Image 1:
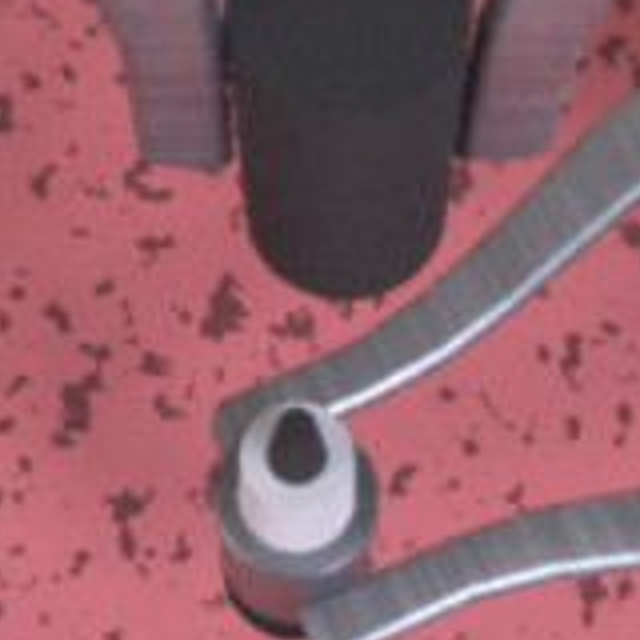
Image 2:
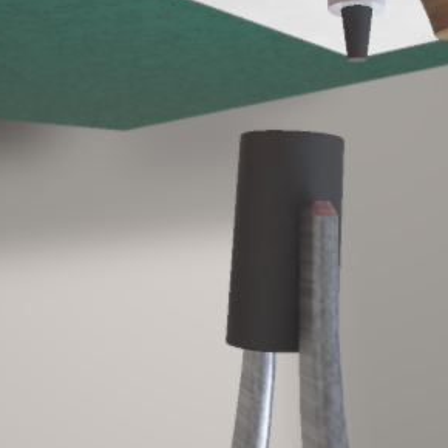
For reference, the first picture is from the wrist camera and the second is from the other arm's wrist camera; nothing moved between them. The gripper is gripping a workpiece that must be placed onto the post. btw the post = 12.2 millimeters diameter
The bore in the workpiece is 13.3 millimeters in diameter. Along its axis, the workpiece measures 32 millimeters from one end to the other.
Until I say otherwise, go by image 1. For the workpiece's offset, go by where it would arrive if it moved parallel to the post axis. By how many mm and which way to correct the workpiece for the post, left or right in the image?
3.6 mm left

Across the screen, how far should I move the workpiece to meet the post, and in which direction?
3.6 mm to the left

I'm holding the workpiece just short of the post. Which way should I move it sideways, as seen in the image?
Left.

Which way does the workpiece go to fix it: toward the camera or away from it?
Toward the camera, 14.6 mm.

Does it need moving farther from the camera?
No.

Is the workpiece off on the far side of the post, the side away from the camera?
Yes

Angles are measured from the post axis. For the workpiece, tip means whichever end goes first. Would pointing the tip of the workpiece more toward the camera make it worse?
Yes

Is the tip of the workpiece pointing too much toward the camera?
Yes
